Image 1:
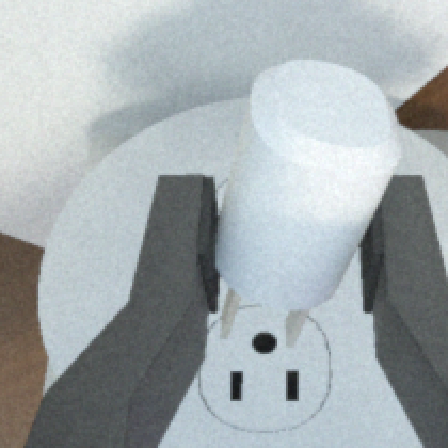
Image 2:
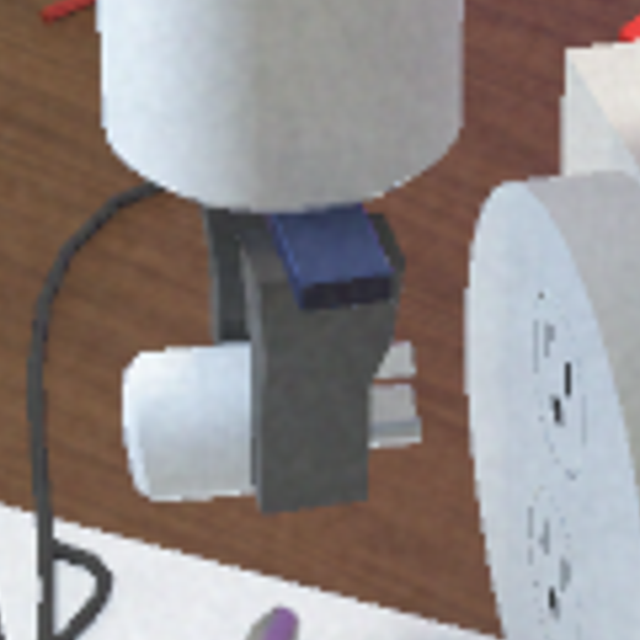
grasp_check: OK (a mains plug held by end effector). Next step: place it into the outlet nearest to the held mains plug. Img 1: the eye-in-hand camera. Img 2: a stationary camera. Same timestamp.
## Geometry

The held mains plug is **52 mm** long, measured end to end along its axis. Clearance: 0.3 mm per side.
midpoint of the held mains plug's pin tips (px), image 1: x=257, y=309
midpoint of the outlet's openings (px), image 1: x=264, y=365
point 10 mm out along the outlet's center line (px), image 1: x=262, y=345
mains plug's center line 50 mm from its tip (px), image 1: x=329, y=110
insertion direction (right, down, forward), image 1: [0.00, 0.57, 0.82]
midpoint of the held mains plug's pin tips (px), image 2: x=417, y=402
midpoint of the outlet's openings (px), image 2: x=557, y=383
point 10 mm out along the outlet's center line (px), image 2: x=505, y=390
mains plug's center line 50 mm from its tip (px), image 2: x=143, y=427
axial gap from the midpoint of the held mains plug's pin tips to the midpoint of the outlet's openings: 27 mm
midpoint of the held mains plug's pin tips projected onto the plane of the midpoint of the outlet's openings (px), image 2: x=558, y=382
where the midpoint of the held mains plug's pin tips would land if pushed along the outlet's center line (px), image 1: x=261, y=367

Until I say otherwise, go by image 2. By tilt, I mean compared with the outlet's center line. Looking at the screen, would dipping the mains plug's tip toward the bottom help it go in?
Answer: No

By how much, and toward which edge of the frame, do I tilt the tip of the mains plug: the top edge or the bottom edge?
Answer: 2.8° toward the top edge

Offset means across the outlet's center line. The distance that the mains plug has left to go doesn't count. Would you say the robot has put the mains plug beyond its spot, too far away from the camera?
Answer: No

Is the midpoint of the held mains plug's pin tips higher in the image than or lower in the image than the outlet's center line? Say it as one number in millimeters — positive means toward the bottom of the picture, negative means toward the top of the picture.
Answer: 0

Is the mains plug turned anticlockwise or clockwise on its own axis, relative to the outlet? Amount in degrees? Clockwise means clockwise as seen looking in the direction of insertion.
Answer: clockwise, 0.8°

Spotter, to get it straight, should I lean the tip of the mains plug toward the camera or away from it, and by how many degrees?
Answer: Away from the camera, 15.7°

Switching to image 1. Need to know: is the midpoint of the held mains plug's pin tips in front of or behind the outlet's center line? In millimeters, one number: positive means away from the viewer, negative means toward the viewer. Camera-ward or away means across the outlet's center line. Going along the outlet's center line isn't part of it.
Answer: -1

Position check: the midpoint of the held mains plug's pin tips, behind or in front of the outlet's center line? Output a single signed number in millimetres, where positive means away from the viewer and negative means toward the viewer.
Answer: -1
